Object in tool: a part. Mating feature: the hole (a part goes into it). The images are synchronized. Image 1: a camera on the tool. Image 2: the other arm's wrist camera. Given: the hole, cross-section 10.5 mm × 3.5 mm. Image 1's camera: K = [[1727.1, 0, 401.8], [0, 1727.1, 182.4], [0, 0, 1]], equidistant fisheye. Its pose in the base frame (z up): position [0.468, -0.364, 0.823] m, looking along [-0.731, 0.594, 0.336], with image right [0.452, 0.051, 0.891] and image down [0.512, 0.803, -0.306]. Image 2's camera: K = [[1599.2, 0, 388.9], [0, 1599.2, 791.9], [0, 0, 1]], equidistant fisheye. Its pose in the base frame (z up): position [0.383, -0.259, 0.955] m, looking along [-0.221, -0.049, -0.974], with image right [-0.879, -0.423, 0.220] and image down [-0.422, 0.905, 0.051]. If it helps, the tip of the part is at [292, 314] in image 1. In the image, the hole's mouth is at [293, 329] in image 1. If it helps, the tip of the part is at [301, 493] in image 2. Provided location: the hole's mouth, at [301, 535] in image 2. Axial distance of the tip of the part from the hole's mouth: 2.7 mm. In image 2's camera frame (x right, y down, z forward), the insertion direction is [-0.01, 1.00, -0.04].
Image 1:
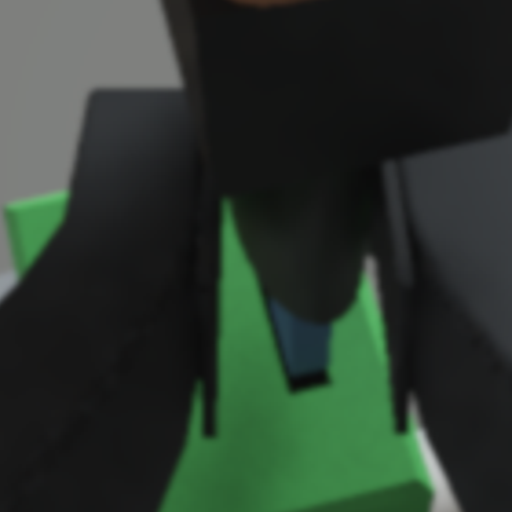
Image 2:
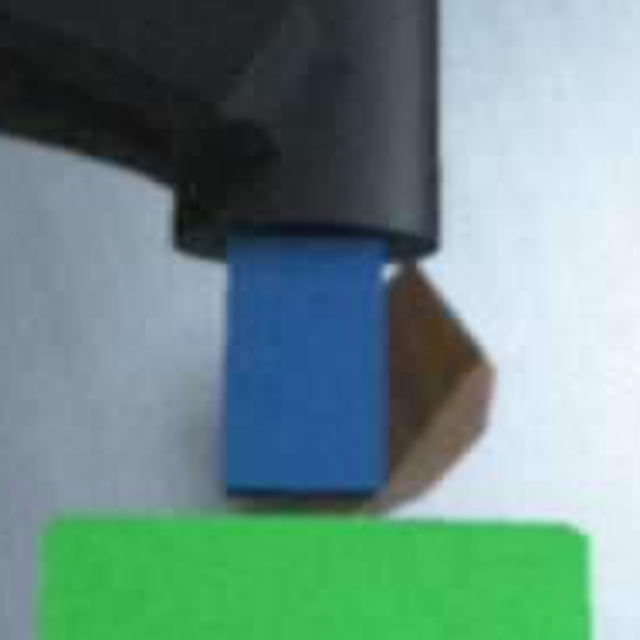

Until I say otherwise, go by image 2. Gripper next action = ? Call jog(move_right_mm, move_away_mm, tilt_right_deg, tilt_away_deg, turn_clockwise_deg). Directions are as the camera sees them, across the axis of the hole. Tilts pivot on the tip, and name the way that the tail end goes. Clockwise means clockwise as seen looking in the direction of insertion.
jog(0.0, -0.1, 0, 0, 0)
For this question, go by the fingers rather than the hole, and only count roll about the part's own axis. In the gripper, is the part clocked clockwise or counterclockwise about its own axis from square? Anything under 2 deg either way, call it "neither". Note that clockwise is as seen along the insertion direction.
Counterclockwise
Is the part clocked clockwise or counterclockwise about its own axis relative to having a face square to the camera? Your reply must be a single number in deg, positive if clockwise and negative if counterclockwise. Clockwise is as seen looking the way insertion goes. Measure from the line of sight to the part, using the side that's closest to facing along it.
0
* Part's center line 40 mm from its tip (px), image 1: [298, 7]
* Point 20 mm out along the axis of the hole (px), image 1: [294, 204]
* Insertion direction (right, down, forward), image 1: [-0.06, 0.49, 0.87]
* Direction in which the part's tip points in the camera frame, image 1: [-0.06, 0.49, 0.87]
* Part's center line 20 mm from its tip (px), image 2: [306, 201]
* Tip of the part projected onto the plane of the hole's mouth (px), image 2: [301, 535]
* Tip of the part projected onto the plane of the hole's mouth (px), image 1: [292, 329]
